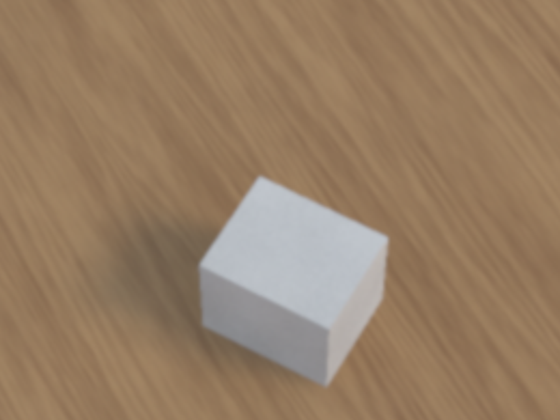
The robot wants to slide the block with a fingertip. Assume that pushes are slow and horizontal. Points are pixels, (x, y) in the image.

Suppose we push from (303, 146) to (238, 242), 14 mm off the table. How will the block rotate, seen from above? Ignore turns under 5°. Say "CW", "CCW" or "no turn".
CCW
